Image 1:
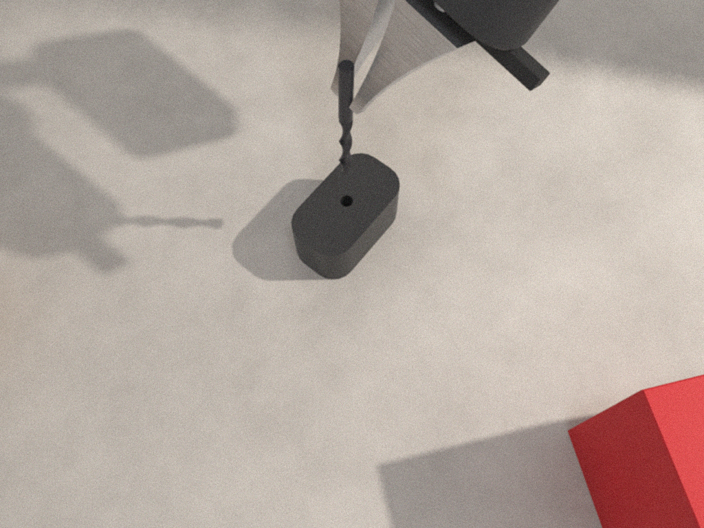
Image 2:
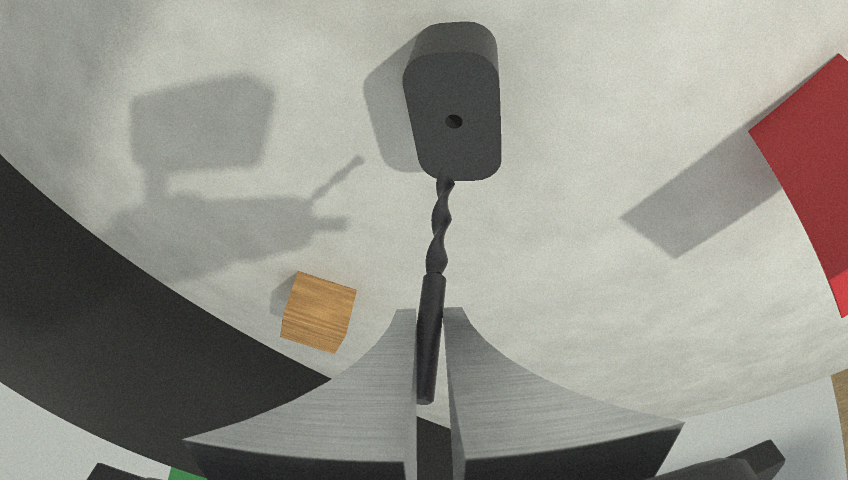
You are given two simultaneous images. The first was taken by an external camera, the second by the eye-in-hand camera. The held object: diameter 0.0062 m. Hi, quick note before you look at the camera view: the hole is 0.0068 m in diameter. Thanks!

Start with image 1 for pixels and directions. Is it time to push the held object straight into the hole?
Yes. It's lined up and straight, so push it straight in.
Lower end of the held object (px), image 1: (345, 169)
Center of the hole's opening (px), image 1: (346, 201)
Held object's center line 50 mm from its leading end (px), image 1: (345, 105)
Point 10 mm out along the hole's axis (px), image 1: (346, 191)
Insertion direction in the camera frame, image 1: [0.01, 0.39, 0.92]
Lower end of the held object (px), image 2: (446, 174)
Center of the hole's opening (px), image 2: (453, 121)
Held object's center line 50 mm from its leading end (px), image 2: (431, 307)
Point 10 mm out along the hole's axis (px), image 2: (452, 136)
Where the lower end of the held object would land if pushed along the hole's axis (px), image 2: (453, 121)
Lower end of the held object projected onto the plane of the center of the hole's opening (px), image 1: (346, 200)
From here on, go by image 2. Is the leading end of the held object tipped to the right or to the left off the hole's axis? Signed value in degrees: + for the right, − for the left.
-1
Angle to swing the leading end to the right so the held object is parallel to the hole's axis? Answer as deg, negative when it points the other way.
+1
